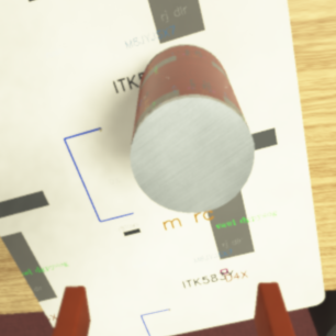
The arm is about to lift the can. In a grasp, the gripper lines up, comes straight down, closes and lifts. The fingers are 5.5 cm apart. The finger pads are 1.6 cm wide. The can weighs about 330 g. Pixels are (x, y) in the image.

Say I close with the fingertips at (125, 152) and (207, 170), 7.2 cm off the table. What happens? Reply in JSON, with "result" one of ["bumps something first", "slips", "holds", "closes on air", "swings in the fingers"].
{"result": "bumps something first"}
